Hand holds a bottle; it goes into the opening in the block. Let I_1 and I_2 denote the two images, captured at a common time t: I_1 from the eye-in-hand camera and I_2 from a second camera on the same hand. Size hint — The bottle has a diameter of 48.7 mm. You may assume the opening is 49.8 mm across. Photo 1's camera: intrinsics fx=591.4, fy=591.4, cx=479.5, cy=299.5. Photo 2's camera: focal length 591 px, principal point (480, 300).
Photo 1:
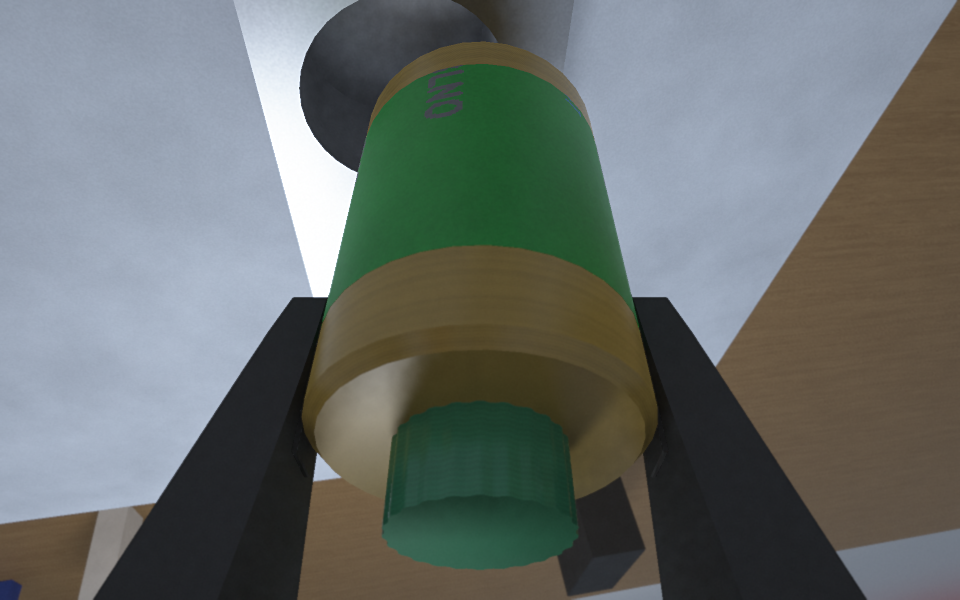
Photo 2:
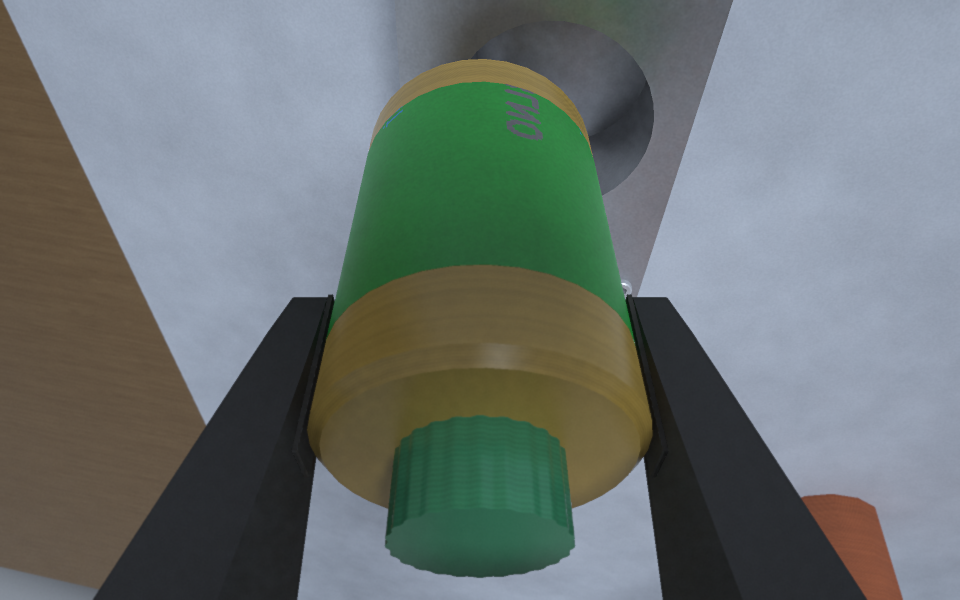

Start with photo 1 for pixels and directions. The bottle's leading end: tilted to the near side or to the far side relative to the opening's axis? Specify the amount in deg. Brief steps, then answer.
If it were straight, the bottle would be seen about 37° from end-on
It's seen about 33° from end-on
Its tail end leans 37 - 33 = 4° to the near side, so its leading end points to the far side
Final answer: 4 degrees to the far side
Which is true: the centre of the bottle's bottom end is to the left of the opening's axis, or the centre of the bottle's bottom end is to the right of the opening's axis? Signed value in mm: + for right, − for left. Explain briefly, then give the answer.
Leading end at (479, 147), opening at (407, 99)
Gap along the axis ≈ 20.5 mm
Pushed straight in, it lands at (464, 97)
Its miss has a component of 56.0 px right
Scale that way ≈ 4.14 px/mm
Offset = 56.0 / 4.14 = 13.5 mm
Final answer: 13.5
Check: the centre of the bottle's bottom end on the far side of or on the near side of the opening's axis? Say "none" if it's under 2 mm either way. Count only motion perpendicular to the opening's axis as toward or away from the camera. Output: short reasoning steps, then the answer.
Photo 1: leading end at (479, 147), opening at (407, 99)
Photo 2: leading end at (480, 159), opening at (549, 124)
Let g be the gap along the axis, d the offset away from photo 1's camera, and s the offset to the right in photo 1
s ≈ 13.5 mm
In photo 1 it looks 12.4 mm out along the axis: 0.51 g + 0.85 d - 0.07 s = 12.4
In photo 2 it looks 10.1 mm out along the axis: 0.48 g - 0.85 d + 0.22 s = 10.1
Solving: g = 20.7 mm, d = 3.3 mm
Final answer: far side
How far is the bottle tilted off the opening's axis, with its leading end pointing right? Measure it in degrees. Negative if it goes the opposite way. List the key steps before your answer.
Leading end at (479, 147)
50 mm back along its center line: (479, 318)
If it were straight, that would be at (533, 321)
The difference has a component of 51.0 px left
At about 6.01 px/mm, that's 51.0 / 6.01 = 8.5 mm
Its tail end leans asin(8.5 / 50) = 10° that way, so its leading end points right
Final answer: 10
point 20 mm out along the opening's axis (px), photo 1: (416, 148)
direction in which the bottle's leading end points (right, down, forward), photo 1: [0.00, -0.74, 0.67]
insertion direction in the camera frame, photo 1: [-0.18, -0.75, 0.63]
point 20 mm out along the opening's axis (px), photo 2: (541, 168)
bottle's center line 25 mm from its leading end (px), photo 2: (480, 233)
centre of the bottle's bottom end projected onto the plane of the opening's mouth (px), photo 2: (494, 115)
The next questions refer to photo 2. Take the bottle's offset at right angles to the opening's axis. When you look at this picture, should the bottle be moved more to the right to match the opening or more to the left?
right
